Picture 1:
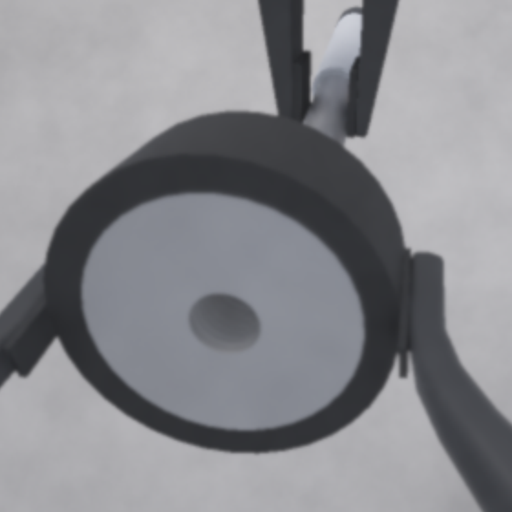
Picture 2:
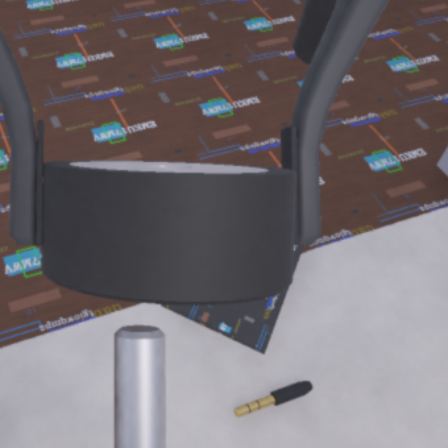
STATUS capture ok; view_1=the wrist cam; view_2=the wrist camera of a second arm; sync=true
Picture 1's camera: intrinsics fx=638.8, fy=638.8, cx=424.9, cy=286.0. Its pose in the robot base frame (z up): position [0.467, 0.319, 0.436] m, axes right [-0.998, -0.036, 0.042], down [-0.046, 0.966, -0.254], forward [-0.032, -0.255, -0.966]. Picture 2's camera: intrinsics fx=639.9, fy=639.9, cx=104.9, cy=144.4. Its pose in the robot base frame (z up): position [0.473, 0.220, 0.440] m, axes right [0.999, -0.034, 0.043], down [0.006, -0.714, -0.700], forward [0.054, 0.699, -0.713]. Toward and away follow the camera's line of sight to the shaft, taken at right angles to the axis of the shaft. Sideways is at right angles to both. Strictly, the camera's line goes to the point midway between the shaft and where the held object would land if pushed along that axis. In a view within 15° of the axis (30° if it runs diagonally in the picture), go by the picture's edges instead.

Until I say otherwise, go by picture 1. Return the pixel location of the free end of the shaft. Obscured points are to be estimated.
[301, 203]

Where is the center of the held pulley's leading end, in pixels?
[261, 255]

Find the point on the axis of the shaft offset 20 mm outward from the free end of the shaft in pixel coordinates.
[280, 270]

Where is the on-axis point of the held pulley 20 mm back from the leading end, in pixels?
[226, 321]

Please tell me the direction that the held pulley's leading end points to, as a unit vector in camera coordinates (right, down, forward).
[0.02, -0.50, 0.87]

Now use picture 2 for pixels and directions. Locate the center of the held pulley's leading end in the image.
[164, 273]

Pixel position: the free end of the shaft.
[139, 328]

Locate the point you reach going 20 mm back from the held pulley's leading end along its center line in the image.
[167, 170]

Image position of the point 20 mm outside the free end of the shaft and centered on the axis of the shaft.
[139, 219]

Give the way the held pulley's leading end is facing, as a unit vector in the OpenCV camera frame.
[-0.03, 1.00, 0.02]

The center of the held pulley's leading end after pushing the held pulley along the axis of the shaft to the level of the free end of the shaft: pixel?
[164, 323]

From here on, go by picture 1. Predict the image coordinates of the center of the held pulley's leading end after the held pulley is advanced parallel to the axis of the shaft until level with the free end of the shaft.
[272, 225]

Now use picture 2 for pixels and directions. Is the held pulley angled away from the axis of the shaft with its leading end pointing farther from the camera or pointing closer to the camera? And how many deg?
Farther, 7°

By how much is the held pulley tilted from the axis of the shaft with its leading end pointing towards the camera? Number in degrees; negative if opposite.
-7

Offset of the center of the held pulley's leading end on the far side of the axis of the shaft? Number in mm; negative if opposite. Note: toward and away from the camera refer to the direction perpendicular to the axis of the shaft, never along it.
5.3

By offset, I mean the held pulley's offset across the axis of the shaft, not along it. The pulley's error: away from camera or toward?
Away from the camera.

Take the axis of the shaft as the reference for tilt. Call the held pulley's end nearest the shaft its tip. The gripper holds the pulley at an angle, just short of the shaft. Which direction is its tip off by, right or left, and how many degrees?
Left, 2 degrees

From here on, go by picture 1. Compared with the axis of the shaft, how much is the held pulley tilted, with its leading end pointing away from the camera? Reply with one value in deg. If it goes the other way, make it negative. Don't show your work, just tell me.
6
